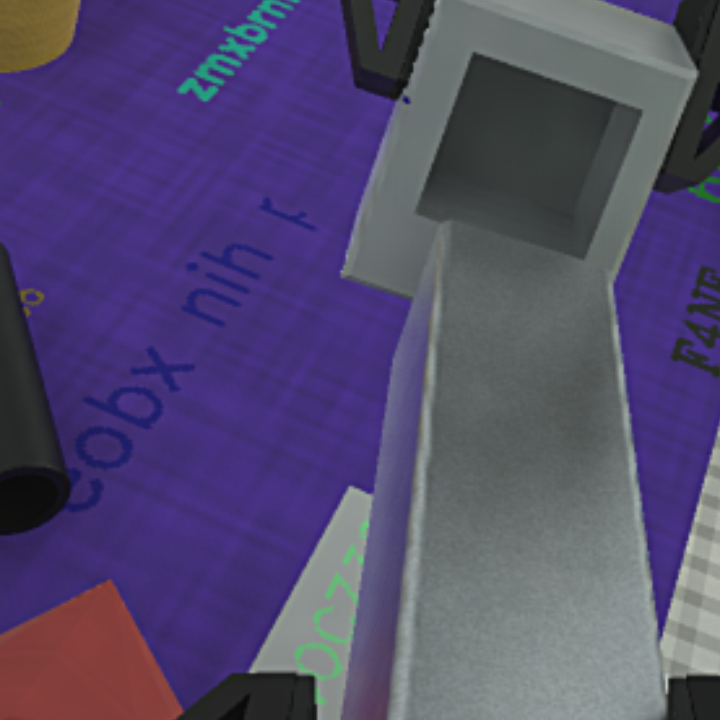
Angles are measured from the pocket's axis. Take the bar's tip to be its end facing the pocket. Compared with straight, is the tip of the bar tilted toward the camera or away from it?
The tip is tilted 5° toward the camera.
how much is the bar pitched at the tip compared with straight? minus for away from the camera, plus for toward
+5°
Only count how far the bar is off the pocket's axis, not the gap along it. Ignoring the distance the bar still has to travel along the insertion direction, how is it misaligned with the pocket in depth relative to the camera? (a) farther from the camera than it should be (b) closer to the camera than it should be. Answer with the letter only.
a
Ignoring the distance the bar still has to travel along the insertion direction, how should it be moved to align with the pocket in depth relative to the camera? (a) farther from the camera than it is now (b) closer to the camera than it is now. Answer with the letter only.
b
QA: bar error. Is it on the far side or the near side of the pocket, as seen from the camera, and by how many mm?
Far side, 14.8 mm
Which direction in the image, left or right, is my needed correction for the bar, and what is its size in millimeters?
Right, 3.7 mm
